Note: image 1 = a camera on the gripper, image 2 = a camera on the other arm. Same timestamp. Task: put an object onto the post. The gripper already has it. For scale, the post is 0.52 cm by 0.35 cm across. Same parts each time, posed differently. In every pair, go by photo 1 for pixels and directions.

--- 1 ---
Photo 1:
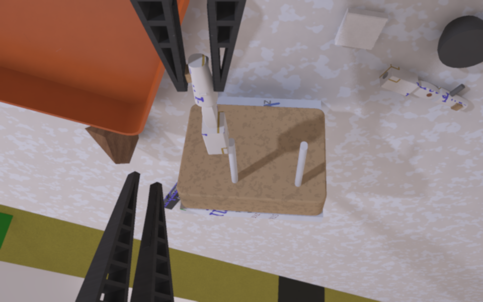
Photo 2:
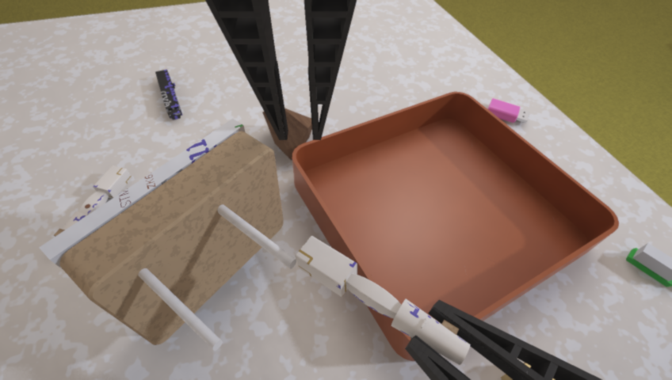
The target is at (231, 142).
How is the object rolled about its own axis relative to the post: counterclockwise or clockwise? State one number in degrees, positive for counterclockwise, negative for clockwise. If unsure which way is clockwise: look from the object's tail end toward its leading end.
5

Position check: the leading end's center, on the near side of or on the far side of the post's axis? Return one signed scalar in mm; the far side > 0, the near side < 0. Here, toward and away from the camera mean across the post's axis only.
-0.7
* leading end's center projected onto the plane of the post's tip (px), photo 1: (218, 144)
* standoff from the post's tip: 1.0 mm

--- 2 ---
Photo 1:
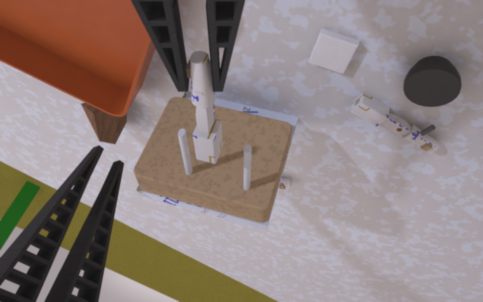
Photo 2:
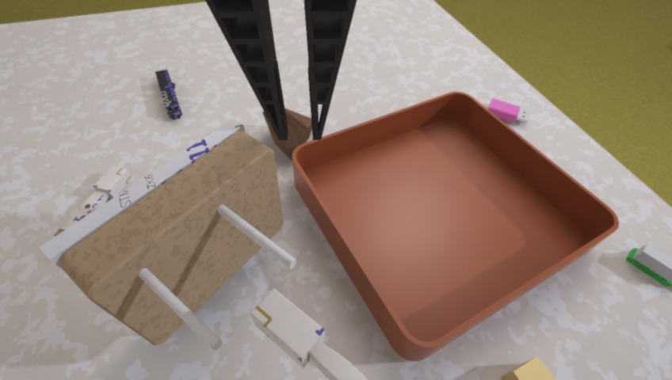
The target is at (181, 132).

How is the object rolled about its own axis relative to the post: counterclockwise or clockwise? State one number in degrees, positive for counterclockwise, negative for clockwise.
0

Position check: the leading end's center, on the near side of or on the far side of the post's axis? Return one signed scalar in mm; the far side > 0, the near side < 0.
-20.3
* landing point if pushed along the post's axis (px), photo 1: (210, 160)
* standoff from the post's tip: 7.1 mm
